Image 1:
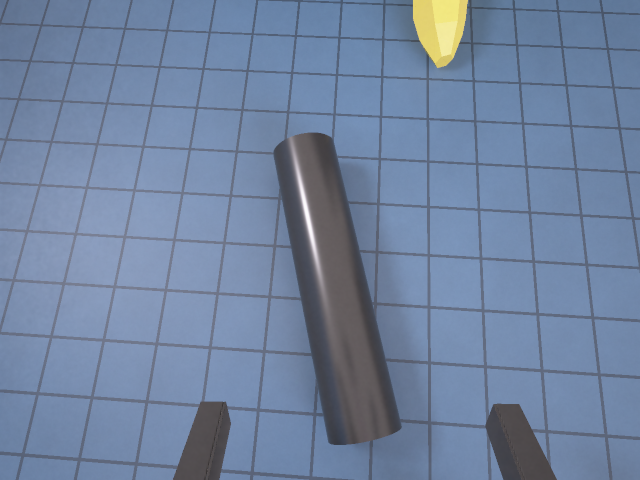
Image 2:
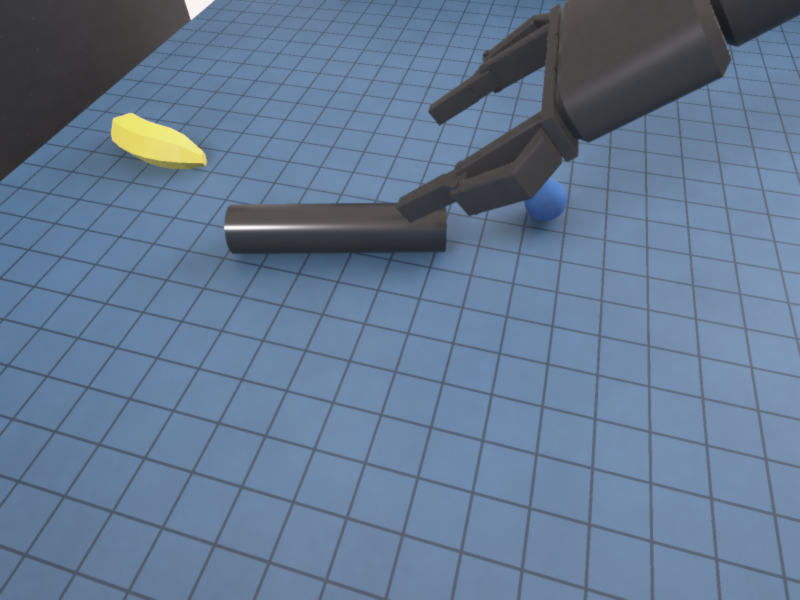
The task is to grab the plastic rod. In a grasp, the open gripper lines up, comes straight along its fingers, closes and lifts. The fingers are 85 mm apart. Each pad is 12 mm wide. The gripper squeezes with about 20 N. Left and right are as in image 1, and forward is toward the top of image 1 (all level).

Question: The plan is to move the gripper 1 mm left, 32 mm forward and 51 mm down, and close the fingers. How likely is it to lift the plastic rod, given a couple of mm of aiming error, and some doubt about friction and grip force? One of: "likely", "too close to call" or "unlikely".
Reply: too close to call

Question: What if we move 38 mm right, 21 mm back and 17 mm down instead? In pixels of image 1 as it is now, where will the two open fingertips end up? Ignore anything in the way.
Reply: (342, 471) and (586, 474)

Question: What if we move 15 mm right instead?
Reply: (275, 412) and (536, 415)

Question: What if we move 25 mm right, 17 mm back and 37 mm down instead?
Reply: (308, 444) and (520, 447)

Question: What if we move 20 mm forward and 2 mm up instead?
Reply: (231, 350) and (484, 351)

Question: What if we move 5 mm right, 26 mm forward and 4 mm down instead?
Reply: (250, 332) and (492, 333)
